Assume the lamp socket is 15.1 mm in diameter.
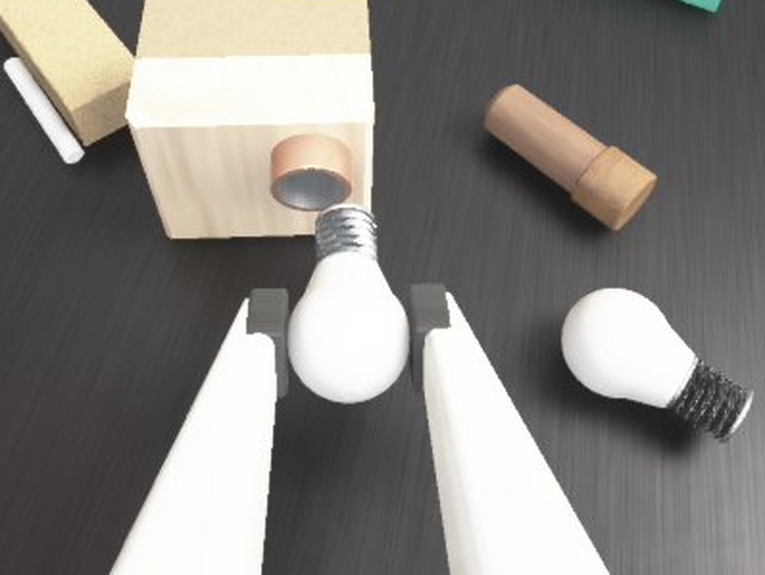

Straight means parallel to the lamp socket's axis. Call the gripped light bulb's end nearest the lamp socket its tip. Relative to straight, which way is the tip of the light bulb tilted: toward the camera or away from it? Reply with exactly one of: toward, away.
away

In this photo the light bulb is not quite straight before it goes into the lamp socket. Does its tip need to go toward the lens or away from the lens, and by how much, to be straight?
Toward the lens, 6°

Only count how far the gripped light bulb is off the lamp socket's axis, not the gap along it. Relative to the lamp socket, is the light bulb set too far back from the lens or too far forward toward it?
Too far back from the lens, 2.4 mm.

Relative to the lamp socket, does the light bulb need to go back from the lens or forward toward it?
Forward toward the lens, 2.4 mm.

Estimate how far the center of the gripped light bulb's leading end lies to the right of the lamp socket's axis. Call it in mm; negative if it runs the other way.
7.7

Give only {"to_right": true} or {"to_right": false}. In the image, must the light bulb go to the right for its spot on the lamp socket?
{"to_right": false}
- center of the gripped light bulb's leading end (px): [345, 220]
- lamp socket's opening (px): [311, 190]
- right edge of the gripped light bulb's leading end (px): [375, 220]
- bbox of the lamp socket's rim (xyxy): [278, 171, 343, 208]
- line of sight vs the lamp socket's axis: 56 degrees
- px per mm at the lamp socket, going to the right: 4.4
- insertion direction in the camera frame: [-0.04, -0.79, 0.61]
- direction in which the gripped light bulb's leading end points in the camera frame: [-0.04, -0.72, 0.69]
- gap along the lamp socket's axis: 6.8 mm
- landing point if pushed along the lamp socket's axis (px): [344, 195]
